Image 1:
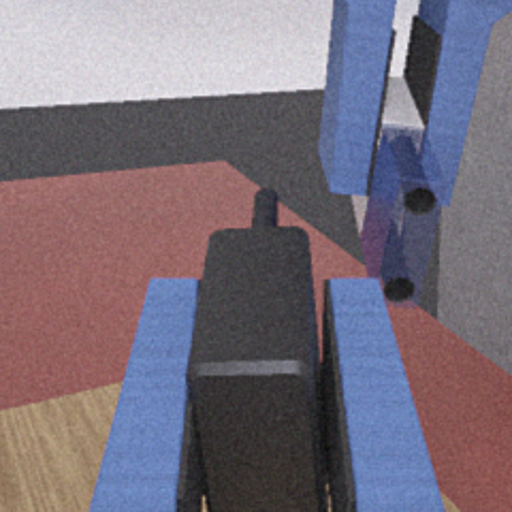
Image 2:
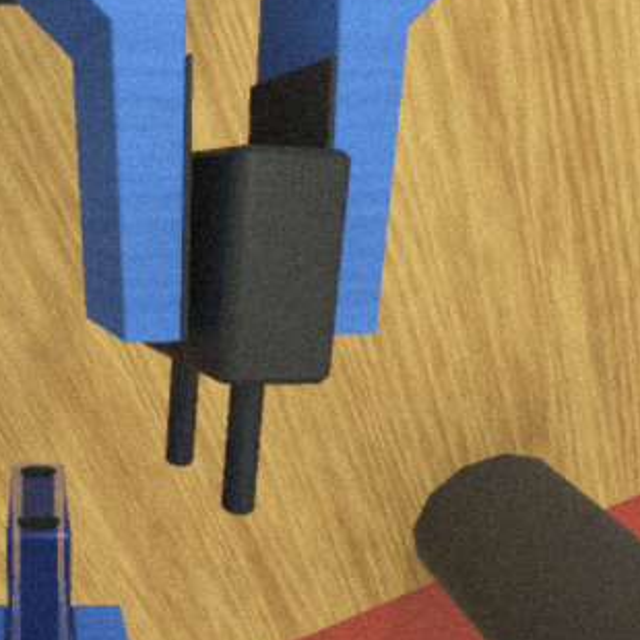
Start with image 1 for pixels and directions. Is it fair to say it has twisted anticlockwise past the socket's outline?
Yes
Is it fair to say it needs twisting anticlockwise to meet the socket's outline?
No
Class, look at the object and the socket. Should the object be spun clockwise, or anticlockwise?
clockwise
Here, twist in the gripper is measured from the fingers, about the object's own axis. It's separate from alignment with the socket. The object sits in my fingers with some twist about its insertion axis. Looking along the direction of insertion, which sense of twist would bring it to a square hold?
Clockwise
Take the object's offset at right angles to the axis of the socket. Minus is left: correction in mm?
24.1 mm
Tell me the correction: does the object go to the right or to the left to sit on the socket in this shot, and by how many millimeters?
To the right, 24.1 millimeters
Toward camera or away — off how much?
4.8 mm toward the camera.
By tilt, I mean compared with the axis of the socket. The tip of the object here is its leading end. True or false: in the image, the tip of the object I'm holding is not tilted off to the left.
True
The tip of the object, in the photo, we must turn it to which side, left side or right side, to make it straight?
left
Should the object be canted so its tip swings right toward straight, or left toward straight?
Left
